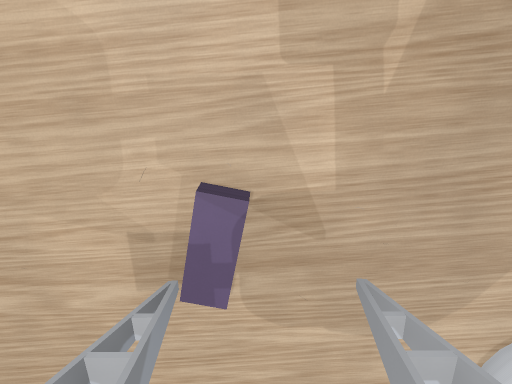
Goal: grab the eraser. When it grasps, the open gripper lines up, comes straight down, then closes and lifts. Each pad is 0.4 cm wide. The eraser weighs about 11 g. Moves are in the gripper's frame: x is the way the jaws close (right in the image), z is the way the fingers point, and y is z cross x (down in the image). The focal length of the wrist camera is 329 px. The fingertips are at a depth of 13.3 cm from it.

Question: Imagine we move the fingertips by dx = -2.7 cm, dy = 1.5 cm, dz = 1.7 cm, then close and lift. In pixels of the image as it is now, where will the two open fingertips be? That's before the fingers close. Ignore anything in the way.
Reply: (134, 289) and (286, 288)

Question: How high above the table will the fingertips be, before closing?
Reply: 0.6 cm

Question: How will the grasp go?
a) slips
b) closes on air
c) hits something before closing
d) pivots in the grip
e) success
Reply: e

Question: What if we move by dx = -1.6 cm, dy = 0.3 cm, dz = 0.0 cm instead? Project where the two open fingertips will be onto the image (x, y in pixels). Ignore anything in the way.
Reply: (141, 290) and (316, 289)
